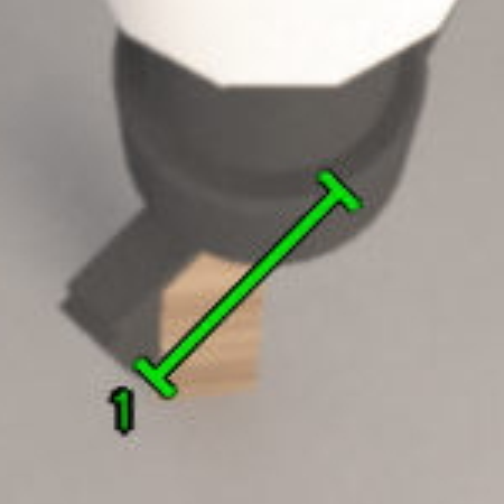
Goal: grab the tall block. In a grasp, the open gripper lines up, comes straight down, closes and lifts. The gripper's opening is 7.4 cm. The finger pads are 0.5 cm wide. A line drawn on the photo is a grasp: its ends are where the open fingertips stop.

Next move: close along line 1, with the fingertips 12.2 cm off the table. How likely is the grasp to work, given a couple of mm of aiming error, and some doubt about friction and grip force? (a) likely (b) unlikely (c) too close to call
b
